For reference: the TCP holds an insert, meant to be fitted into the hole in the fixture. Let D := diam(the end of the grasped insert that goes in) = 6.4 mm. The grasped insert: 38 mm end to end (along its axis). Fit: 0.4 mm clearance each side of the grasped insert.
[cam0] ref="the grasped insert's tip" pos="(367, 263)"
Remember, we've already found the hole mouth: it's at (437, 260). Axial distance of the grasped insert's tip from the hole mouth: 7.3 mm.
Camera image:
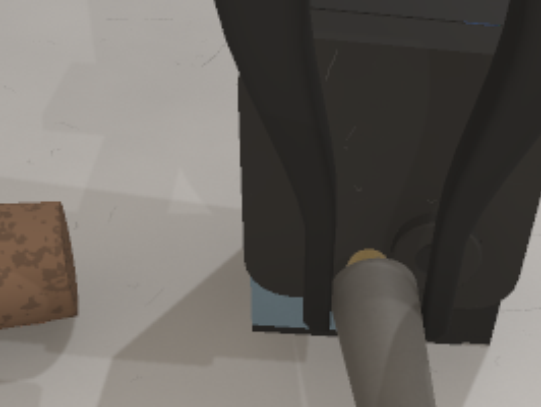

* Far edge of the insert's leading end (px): (367, 277)
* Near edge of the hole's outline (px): (437, 242)
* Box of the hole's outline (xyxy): [414, 242, 459, 277]
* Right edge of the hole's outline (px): (459, 259)
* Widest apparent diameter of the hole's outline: 44 px
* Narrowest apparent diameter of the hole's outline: 34 px
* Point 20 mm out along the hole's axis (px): (442, 348)
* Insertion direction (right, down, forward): [0.00, -0.72, 0.70]
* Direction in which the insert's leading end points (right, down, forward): [-0.15, -0.72, 0.68]
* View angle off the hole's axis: 39.6 deg
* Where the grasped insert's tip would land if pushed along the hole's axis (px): (367, 233)
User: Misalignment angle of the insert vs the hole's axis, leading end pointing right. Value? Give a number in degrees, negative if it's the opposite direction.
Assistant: -8.5
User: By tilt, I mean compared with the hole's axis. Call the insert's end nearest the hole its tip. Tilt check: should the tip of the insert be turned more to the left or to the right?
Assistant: right
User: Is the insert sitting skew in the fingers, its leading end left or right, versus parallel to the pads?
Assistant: Left
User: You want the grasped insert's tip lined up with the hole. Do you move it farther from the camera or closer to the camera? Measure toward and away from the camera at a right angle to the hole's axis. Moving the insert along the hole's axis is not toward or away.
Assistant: Farther
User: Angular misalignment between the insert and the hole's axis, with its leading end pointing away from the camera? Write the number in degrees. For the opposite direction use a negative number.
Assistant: -1.0
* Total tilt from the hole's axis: 8.6 deg
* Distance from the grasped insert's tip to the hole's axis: 12 mm
